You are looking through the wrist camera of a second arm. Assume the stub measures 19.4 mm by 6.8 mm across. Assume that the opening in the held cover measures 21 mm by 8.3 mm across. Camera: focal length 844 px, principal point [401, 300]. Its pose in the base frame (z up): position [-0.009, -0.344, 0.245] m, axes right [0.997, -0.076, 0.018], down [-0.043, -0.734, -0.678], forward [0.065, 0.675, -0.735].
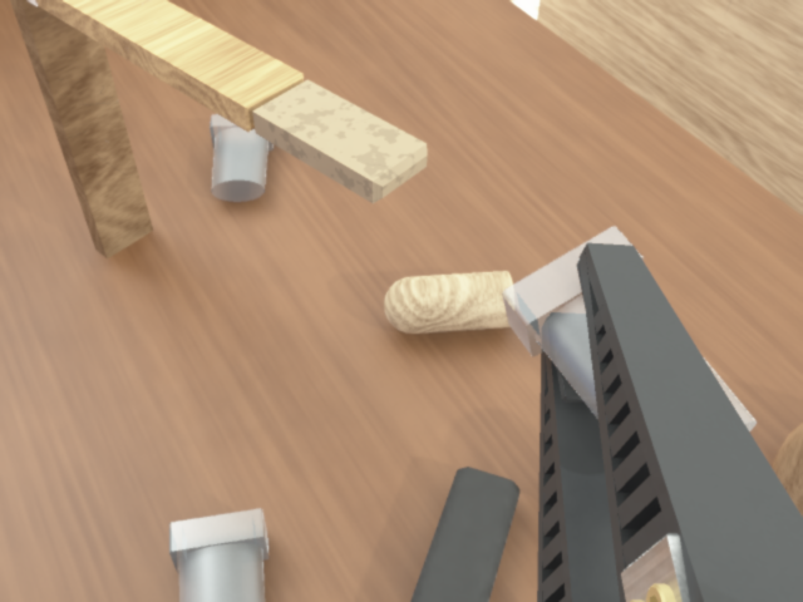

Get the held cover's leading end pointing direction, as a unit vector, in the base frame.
[-0.39, 0.92, 0.08]
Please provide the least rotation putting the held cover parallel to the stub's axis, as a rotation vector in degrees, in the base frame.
[-3, -3, 21]
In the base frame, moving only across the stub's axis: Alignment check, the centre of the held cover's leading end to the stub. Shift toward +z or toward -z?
-z
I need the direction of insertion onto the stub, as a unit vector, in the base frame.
[-0.70, 0.71, 0.00]
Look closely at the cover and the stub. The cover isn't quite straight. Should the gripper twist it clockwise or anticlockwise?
clockwise
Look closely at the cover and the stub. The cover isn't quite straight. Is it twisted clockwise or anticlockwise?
anticlockwise
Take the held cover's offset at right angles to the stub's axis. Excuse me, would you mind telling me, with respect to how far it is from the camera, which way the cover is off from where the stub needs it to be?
Too near the camera
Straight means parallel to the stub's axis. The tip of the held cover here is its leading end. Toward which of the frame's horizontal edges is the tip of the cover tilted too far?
Toward the top edge
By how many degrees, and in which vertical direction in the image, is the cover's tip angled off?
18.7° up
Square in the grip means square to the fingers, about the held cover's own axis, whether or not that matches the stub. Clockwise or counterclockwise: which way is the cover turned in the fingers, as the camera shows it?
counterclockwise
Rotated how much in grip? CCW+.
+20.4°
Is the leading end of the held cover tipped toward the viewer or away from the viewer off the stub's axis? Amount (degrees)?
11.4 degrees away
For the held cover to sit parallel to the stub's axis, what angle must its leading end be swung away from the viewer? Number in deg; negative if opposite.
-11.4
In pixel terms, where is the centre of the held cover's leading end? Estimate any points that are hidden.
[560, 276]
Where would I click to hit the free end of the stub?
[405, 176]
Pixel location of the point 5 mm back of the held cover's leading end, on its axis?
[573, 292]
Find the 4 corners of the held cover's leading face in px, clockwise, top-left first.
[500, 290], [615, 223], [615, 262], [508, 325]
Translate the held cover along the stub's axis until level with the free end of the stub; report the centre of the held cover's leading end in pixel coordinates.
[395, 181]
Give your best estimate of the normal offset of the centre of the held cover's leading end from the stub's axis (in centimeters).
0.38
